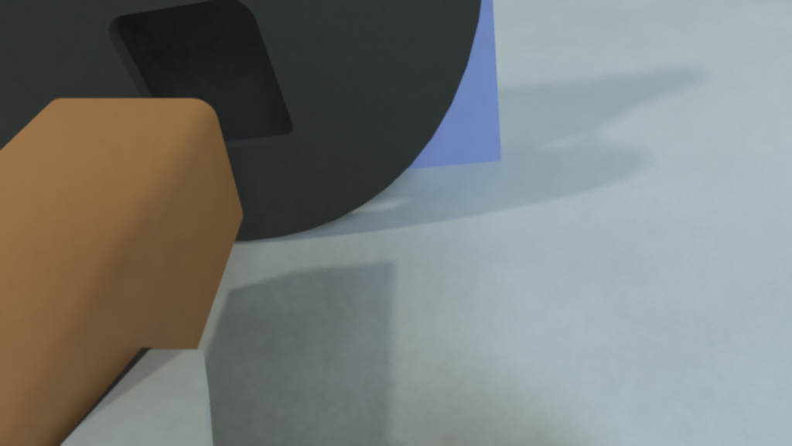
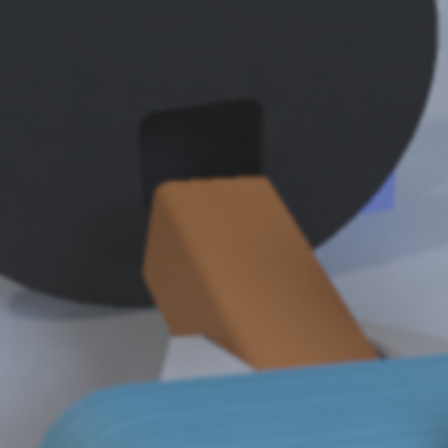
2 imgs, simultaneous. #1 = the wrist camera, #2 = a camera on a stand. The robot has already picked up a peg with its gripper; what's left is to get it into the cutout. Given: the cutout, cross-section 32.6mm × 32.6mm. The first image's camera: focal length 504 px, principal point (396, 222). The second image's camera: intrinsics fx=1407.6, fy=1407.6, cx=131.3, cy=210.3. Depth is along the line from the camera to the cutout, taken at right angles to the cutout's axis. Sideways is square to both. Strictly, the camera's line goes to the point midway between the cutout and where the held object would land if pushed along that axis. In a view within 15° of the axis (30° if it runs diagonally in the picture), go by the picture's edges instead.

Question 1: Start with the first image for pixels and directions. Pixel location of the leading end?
(154, 168)
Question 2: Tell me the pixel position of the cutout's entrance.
(205, 84)
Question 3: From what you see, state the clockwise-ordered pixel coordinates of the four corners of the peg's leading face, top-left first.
(41, 98), (212, 98), (246, 225), (106, 225)
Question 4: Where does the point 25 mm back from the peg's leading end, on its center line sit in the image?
(96, 262)
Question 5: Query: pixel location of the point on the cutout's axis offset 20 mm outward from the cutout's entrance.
(164, 132)
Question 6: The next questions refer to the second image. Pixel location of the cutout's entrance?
(202, 159)
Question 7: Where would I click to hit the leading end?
(206, 230)
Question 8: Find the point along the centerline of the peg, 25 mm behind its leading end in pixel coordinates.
(239, 291)
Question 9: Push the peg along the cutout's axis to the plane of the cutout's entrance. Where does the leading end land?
(187, 181)
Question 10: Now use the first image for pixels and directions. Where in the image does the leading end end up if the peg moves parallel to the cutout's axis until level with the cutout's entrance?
(199, 111)
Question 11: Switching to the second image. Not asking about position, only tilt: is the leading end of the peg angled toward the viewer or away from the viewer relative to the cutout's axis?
toward
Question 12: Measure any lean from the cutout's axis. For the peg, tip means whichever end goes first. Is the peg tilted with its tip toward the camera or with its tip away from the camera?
It's tilted 2.9° with its tip toward the camera.
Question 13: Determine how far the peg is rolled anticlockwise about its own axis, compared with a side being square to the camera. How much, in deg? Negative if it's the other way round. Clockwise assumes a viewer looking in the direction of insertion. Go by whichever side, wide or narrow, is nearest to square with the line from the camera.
-30.9
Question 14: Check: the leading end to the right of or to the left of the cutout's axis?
left
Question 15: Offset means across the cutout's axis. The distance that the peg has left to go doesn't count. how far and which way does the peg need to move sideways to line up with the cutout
5.7 mm right
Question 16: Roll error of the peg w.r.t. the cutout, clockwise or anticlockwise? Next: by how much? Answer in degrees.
10.2° clockwise
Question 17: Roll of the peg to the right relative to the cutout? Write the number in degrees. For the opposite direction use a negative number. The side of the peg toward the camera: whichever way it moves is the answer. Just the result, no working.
10.2
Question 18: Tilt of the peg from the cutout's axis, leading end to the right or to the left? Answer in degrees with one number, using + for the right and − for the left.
-4.9
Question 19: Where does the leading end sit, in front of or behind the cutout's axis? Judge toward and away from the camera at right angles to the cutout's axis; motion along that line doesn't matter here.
behind
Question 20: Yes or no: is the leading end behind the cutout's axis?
yes
